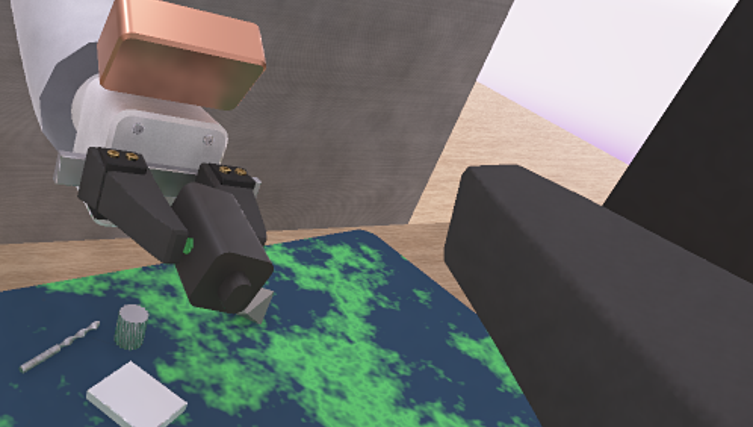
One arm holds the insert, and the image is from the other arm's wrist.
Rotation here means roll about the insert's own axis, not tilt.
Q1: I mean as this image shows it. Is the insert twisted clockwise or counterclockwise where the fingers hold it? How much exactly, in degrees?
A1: Clockwise, 10°
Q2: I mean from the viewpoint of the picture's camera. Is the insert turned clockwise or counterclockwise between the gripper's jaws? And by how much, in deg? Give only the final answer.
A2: Clockwise, 10°
